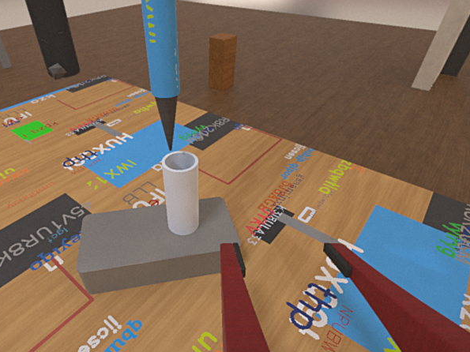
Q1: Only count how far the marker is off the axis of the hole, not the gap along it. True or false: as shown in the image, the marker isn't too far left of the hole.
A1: False
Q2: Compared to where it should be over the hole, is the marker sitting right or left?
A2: left
